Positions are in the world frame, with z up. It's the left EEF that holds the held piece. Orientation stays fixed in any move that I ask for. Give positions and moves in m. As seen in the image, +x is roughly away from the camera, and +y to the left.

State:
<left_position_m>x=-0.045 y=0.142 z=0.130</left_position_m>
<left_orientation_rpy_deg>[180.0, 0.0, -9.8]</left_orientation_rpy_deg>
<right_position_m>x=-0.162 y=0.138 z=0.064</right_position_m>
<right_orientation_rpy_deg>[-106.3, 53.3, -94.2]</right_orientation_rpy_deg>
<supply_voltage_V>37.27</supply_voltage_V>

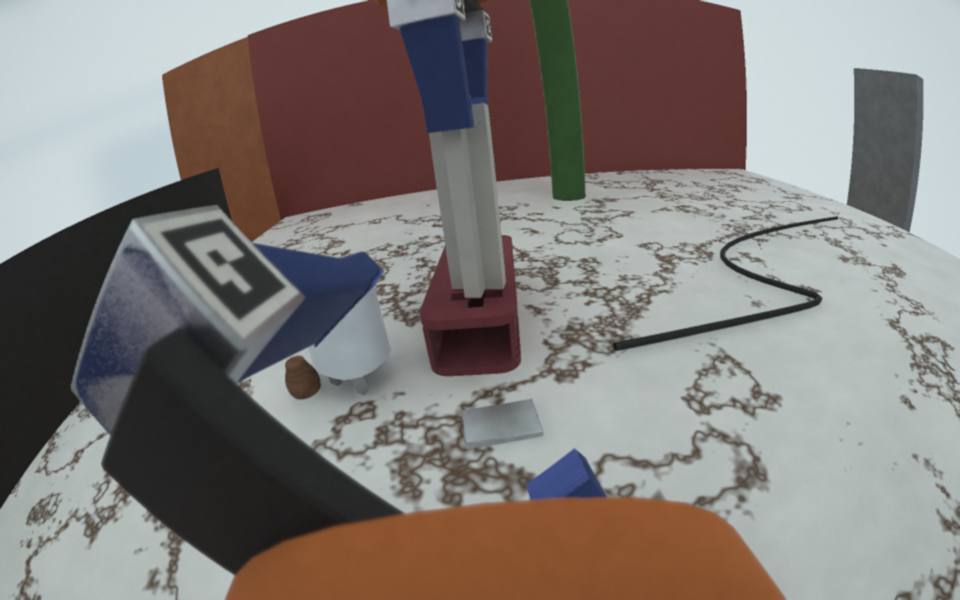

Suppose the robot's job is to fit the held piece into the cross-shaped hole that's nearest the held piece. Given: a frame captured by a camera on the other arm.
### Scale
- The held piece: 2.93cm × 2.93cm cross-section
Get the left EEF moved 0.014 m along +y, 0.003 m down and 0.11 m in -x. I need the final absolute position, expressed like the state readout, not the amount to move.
x=-0.155 y=0.156 z=0.127
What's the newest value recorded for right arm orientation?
[-106.3, 53.3, -94.2]
